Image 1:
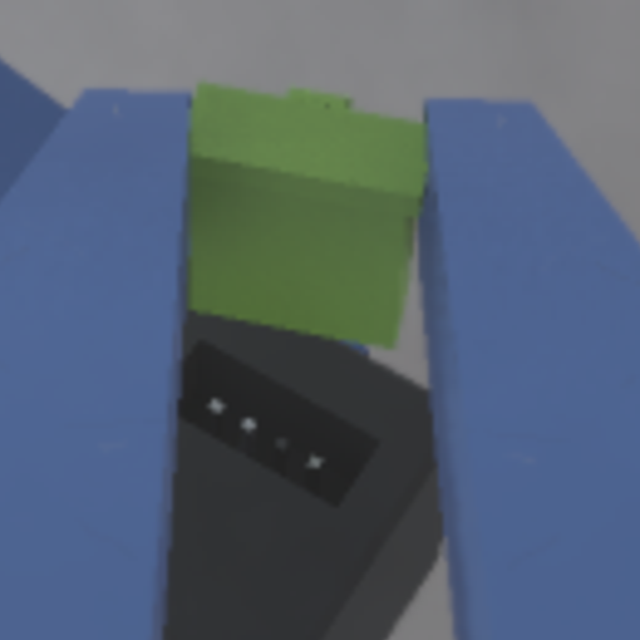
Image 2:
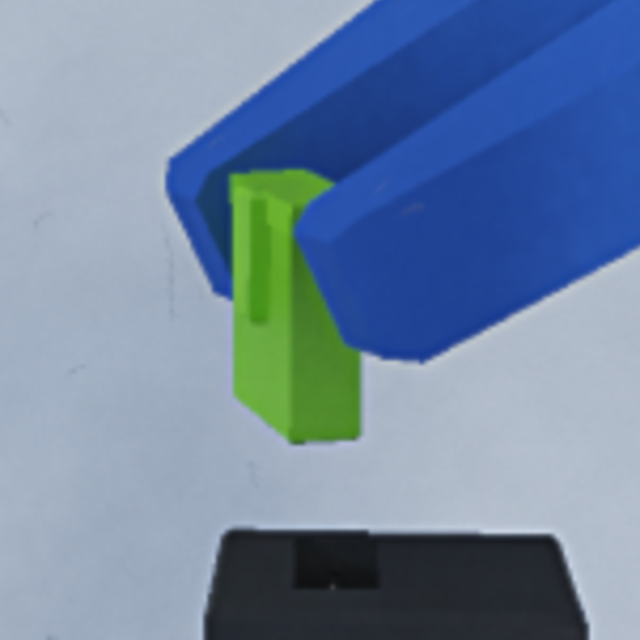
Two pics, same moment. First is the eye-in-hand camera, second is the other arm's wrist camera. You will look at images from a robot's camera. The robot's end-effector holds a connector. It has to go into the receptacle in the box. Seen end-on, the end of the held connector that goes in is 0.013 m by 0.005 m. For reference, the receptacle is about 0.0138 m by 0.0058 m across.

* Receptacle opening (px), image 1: (267, 421)
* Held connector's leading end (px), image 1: (299, 300)
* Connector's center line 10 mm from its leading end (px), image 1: (304, 201)
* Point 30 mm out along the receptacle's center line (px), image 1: (304, 138)
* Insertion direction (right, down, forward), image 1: [-0.07, 0.70, 0.71]
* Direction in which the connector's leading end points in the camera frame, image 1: [-0.02, 0.72, 0.69]
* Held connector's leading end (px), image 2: (295, 420)
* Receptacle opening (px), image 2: (335, 563)
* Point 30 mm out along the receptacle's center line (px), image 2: (343, 125)
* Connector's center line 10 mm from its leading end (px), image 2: (297, 275)
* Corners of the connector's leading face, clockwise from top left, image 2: (233, 400), (301, 395), (361, 441), (289, 446)
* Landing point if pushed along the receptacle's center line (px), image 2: (293, 563)
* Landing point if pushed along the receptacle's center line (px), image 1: (287, 387)
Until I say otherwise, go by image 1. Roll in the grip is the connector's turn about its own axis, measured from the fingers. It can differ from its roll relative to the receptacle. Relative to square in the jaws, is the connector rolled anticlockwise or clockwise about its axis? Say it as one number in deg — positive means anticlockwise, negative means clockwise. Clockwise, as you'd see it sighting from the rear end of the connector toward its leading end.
-11
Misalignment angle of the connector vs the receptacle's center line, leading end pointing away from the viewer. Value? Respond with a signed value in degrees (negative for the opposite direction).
-2
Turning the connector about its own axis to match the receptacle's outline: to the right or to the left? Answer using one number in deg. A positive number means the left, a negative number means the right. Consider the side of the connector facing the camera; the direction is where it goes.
19
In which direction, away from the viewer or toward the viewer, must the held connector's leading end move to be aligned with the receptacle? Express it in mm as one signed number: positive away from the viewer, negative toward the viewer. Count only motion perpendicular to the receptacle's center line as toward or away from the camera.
-2.7
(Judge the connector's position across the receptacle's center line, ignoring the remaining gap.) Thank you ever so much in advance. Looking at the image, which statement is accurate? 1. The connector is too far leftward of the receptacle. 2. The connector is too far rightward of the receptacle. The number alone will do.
2
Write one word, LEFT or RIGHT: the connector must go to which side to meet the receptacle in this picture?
LEFT
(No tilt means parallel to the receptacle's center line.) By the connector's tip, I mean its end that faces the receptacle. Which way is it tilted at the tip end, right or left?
right
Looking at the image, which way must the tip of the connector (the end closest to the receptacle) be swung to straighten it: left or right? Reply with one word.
left
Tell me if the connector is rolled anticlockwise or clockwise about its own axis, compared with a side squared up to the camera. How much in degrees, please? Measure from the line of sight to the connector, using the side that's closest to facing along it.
10° clockwise
